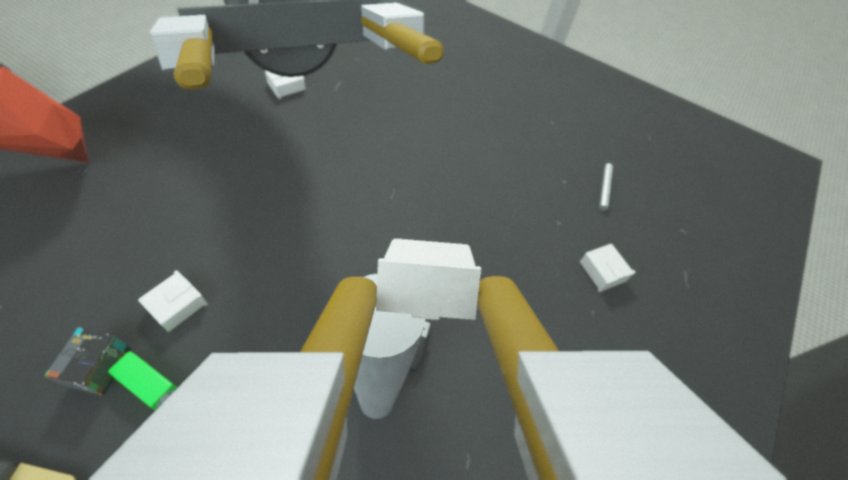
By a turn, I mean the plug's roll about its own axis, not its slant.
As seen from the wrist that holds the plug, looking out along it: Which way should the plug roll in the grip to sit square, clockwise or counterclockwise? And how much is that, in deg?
counterclockwise, 4 degrees
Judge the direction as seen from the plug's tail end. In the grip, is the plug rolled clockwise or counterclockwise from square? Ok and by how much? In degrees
clockwise, 4 degrees
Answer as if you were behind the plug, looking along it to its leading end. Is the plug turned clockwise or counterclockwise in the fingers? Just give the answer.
clockwise
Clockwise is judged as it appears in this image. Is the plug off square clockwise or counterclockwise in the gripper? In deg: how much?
clockwise, 4 degrees
